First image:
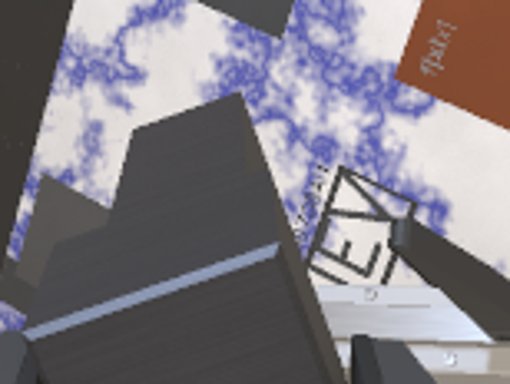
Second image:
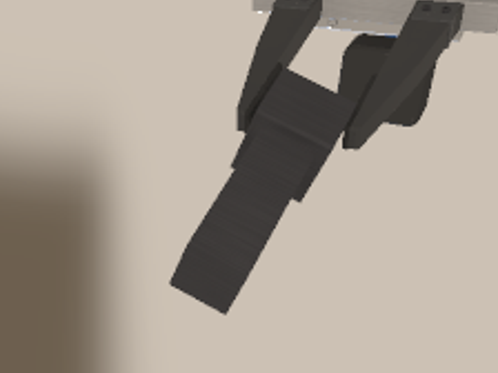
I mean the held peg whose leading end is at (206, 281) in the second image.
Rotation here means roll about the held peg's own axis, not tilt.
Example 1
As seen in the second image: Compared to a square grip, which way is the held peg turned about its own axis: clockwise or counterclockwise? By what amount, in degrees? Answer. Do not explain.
Clockwise, 22 degrees
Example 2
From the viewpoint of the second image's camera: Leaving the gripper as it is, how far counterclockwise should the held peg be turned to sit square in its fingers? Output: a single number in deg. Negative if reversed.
22
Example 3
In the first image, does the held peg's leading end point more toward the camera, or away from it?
Away
